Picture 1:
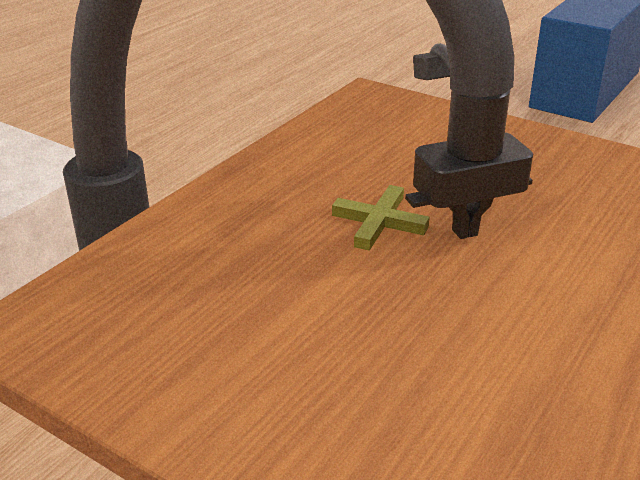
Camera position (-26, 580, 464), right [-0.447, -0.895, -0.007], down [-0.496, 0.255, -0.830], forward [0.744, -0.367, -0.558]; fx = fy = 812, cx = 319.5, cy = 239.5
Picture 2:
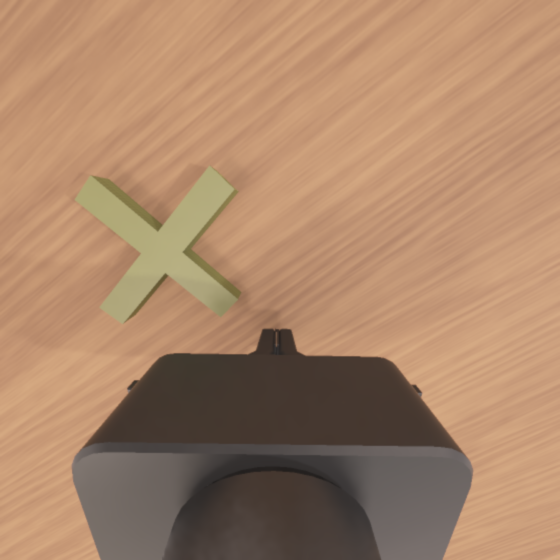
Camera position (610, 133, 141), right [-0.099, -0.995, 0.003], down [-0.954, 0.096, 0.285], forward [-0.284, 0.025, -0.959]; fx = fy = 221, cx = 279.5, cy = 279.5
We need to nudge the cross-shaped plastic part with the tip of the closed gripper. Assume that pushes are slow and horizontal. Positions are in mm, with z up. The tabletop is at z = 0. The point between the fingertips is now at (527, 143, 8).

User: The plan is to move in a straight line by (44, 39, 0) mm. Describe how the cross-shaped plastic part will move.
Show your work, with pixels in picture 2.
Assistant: The push goes from (276, 341) to (208, 286).
In picture 2, it goes mostly left.
The center of mass is at (167, 251).
The push's line passes through the center of mass.
Pushing left, through the center of mass, slides it with almost no turn.
Answer: It slides along with almost no turn.
